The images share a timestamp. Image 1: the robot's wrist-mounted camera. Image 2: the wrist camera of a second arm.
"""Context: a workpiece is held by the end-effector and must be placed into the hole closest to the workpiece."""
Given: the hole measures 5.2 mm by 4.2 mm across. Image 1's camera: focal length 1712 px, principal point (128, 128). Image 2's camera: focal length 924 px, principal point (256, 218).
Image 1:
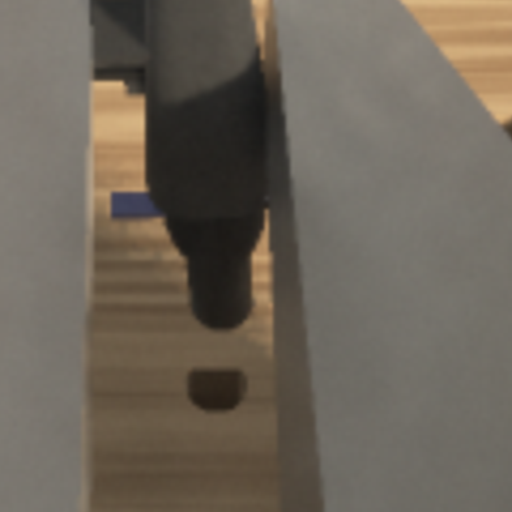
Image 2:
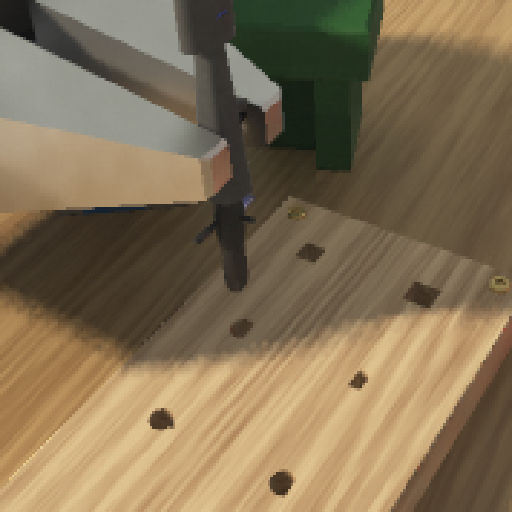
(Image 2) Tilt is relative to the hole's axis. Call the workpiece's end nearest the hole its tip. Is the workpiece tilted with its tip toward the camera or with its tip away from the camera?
It's tilted 6.4° with its tip toward the camera.
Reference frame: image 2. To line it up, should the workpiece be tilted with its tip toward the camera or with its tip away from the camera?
Tilt it 6.4° with its tip away from the camera.
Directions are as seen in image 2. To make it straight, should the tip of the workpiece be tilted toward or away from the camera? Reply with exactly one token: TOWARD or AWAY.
AWAY
